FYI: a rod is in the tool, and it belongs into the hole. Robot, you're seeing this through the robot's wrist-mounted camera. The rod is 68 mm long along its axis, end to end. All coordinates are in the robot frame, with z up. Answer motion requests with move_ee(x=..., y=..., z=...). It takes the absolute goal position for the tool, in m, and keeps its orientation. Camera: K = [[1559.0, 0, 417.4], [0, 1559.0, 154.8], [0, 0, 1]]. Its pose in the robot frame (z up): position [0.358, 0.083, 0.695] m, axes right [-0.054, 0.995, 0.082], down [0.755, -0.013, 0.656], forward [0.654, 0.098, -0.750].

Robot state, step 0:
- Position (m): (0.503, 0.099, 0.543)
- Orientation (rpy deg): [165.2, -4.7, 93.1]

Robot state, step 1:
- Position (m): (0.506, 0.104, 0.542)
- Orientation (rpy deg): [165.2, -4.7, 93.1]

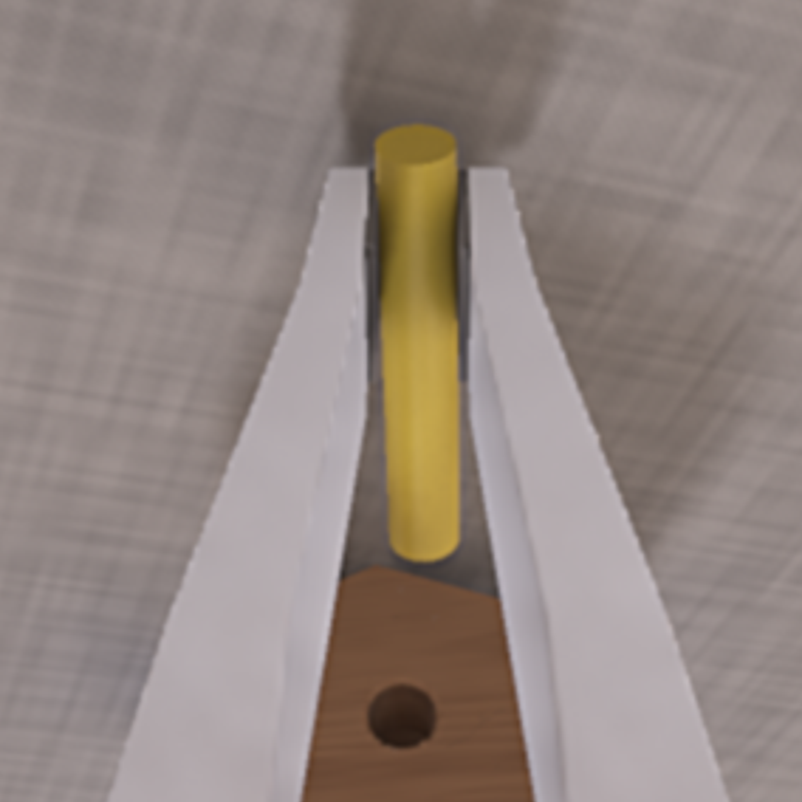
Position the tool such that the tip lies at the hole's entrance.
move_ee(x=0.545, y=0.102, z=0.549)
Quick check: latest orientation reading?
[165.2, -4.7, 93.1]
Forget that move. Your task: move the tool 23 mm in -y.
move_ee(x=0.506, y=0.081, z=0.542)
